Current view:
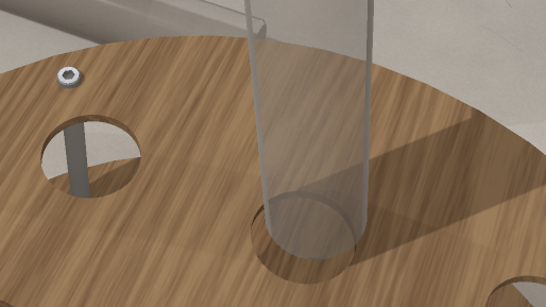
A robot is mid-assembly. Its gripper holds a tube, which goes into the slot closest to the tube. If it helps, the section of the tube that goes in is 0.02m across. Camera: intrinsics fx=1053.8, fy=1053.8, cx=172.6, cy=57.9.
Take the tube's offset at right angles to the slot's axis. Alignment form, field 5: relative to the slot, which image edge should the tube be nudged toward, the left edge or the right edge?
Left edge
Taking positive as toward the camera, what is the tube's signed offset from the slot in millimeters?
-2.1 mm
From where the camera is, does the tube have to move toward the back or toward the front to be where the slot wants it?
front
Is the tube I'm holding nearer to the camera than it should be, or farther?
It's farther than it should be.
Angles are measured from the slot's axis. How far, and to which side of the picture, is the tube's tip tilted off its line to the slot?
8.0° to the right
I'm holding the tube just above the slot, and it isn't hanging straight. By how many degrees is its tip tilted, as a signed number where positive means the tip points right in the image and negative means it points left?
8.0°
